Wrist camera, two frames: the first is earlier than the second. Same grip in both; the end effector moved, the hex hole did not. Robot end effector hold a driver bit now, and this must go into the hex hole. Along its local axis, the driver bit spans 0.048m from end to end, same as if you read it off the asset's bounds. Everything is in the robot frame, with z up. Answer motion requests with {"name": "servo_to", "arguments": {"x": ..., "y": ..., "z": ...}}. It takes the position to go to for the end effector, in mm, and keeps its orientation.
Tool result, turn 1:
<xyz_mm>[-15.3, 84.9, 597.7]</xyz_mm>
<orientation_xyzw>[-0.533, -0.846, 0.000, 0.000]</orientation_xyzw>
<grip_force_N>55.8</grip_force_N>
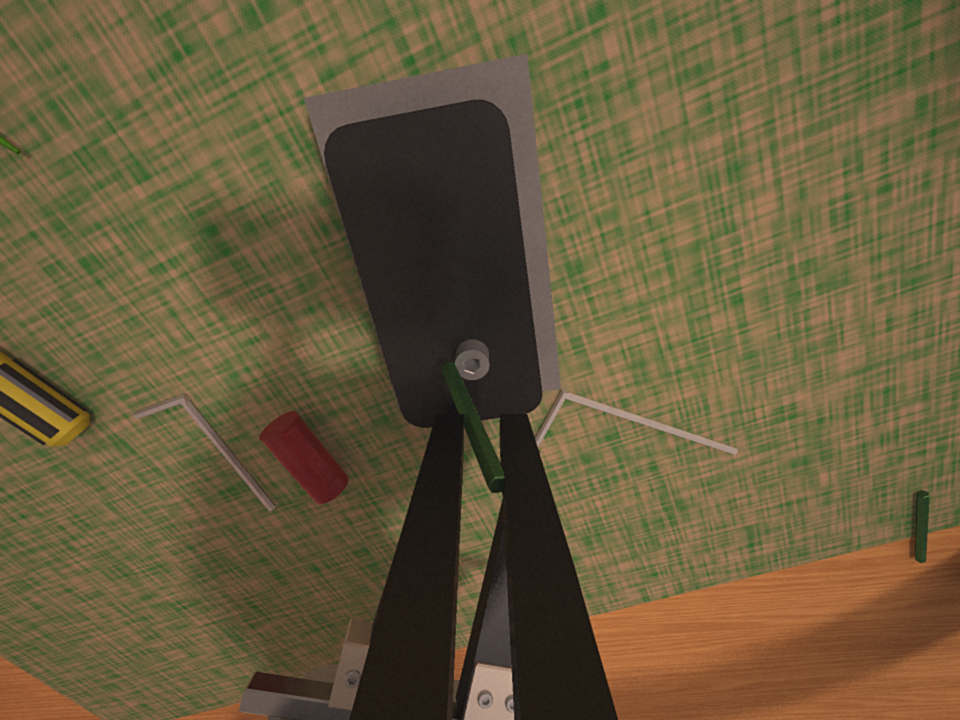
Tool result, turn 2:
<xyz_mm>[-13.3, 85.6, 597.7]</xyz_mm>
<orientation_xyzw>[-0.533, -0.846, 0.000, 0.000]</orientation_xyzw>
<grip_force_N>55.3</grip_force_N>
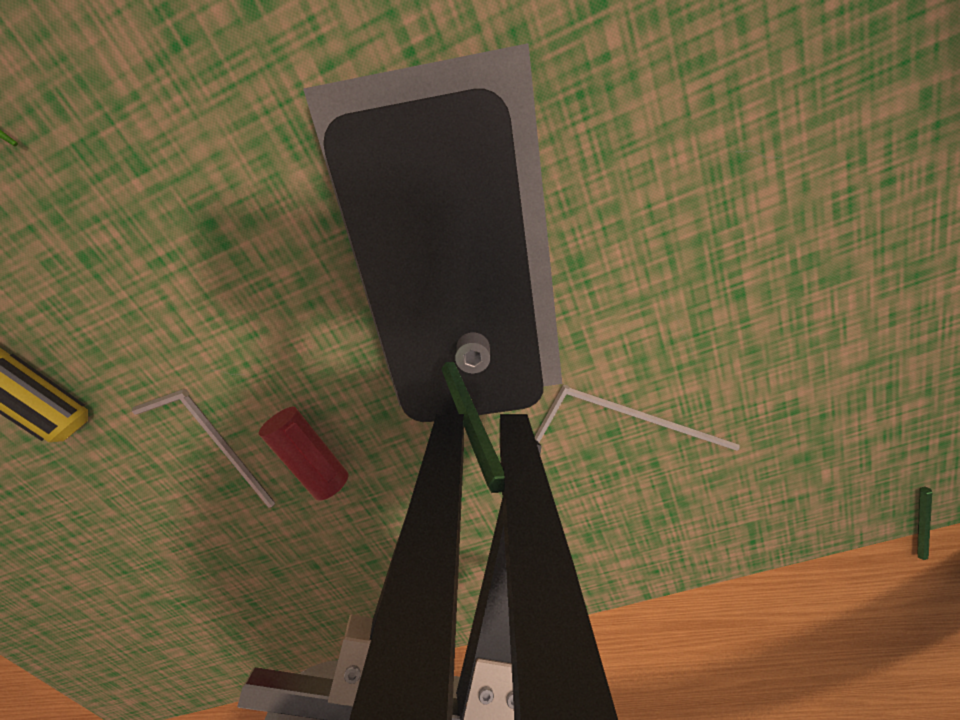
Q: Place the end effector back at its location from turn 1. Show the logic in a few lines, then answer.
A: Now at [-13.3, 85.6, 597.7]
Move by [-2.0, -0.7, 0.0]
x: -13.3 - 2.0 = -15.3
y: 85.6 - 0.7 = 84.9
z: 597.7 + 0.0 = 597.7
Answer: {"name": "servo_to", "arguments": {"x": -15.3, "y": 84.9, "z": 597.7}}

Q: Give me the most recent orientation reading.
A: [-0.533, -0.846, 0.000, 0.000]

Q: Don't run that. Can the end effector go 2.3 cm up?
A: {"name": "servo_to", "arguments": {"x": -13.3, "y": 85.6, "z": 620.7}}
